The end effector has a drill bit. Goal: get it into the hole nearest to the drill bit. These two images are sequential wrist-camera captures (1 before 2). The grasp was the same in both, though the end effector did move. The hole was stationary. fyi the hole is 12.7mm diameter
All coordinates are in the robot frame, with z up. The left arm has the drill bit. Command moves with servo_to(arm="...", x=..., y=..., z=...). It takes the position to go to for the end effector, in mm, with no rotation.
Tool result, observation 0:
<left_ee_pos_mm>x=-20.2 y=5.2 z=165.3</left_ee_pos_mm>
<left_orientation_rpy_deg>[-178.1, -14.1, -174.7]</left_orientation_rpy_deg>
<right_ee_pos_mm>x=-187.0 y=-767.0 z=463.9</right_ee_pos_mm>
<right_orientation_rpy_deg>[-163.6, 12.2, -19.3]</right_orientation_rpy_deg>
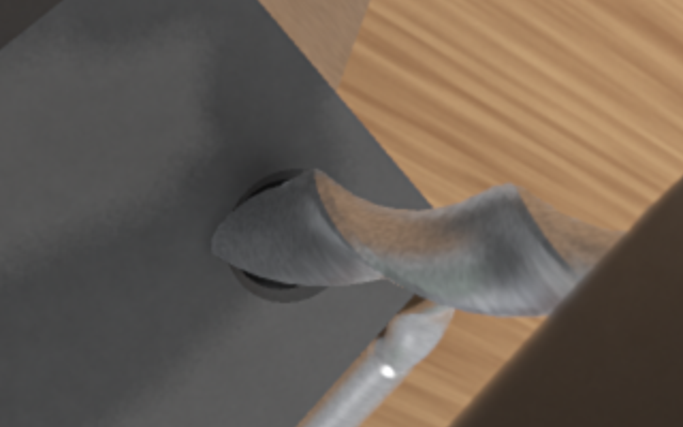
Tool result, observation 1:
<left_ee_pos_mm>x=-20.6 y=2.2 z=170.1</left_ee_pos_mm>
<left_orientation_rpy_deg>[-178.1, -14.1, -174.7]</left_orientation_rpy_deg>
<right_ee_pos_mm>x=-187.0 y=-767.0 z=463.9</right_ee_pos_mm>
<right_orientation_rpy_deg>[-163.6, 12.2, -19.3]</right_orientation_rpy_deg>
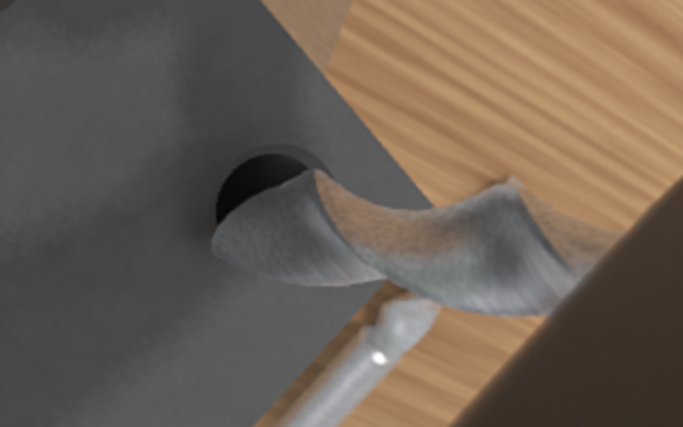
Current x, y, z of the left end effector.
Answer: x=-20.6 y=2.2 z=170.1
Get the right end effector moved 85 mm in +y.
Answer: servo_to(arm="right", x=-187.0, y=-682.0, z=463.9)
